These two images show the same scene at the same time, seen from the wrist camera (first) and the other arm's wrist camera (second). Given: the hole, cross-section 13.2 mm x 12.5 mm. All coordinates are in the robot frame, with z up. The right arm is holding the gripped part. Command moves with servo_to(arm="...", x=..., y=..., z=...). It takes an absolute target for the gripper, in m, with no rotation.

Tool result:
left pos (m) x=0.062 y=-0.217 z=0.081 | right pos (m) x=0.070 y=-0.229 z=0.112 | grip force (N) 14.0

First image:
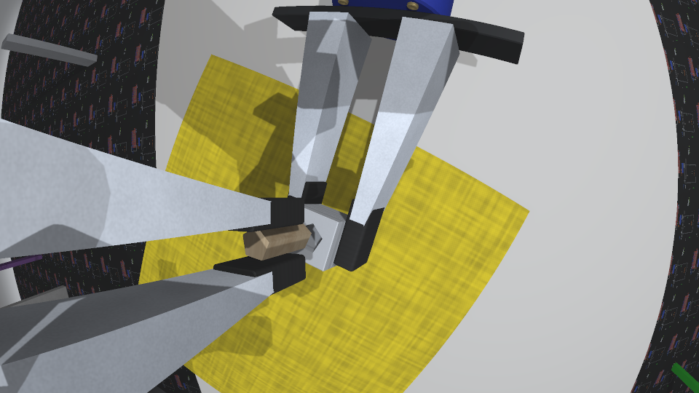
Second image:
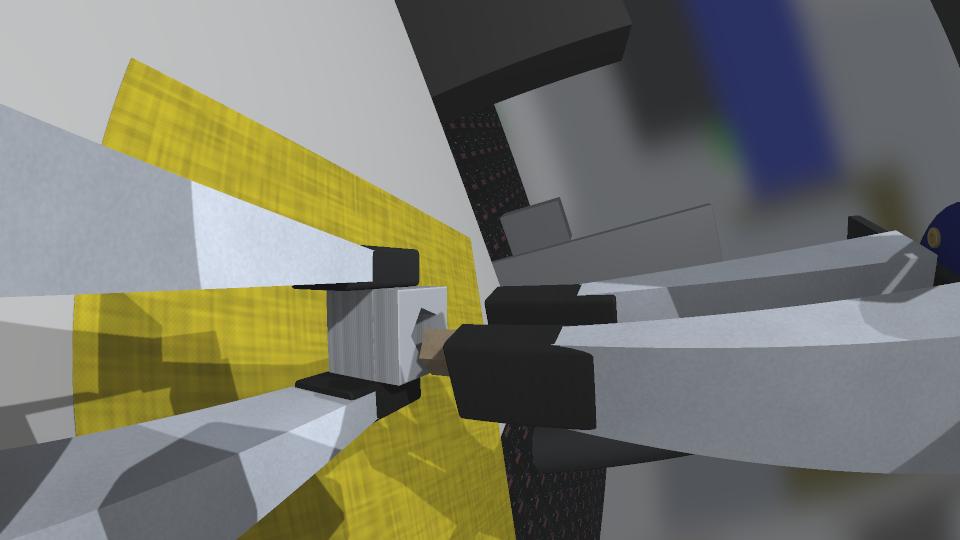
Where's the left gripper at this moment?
x=0.062 y=-0.217 z=0.081

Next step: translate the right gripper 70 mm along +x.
servo_to(arm="right", x=0.140, y=-0.229, z=0.112)
